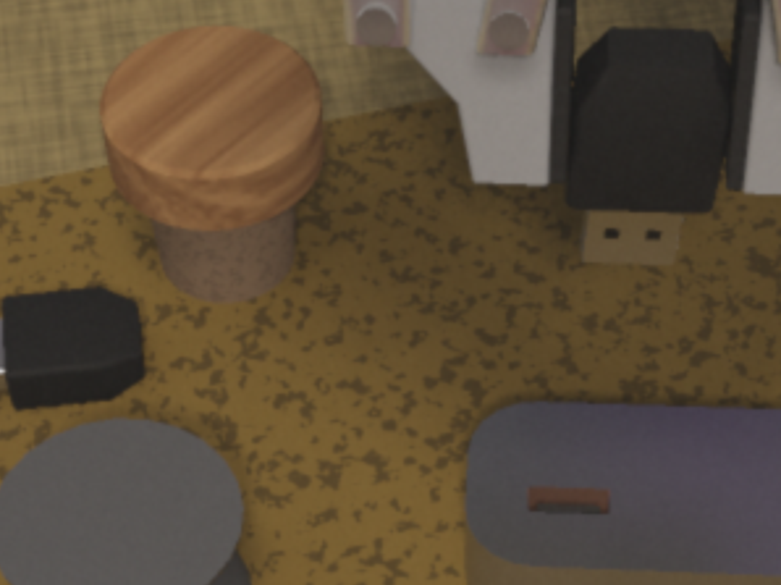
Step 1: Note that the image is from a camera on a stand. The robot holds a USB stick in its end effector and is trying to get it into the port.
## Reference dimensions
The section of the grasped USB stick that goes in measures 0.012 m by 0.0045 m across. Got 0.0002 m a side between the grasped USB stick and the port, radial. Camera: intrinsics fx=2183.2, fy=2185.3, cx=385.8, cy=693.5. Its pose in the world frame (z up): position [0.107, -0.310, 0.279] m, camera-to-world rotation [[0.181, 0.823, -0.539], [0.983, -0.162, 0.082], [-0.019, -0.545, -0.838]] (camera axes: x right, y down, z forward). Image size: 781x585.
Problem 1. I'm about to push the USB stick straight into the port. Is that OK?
No. Swing the USB stick's upper end 2° left, pivoting on its bottom. Shift the USB stick 4.9 mm left and 3.0 mm away from the camera. Then slide it straight in.
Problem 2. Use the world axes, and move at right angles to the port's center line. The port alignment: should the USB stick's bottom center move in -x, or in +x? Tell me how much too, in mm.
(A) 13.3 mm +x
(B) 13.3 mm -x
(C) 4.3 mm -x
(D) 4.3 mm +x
C
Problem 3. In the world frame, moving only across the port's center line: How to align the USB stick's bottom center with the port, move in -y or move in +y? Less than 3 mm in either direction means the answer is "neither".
-y
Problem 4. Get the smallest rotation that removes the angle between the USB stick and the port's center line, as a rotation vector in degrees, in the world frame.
[2, -2, 0]
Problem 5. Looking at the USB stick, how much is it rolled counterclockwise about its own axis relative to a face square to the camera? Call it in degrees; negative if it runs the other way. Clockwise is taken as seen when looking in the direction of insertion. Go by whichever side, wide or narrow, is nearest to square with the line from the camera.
9
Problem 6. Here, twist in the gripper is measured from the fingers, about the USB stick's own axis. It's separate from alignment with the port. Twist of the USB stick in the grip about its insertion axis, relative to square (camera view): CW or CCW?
CCW
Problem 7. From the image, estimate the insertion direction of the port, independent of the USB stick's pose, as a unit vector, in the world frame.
[0.00, 0.00, -1.00]
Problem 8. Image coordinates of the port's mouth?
(568, 500)
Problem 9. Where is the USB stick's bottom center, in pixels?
(626, 252)
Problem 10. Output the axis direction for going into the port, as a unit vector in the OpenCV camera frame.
[0.02, 0.54, 0.84]
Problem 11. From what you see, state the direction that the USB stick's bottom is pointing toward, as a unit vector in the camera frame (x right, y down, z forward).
[-0.02, 0.52, 0.86]
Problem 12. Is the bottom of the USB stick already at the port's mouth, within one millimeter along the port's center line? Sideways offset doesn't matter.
No
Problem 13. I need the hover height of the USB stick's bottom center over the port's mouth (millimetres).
56.5 mm
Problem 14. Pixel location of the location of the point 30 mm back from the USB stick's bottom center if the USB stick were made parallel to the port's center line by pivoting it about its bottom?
(645, 70)
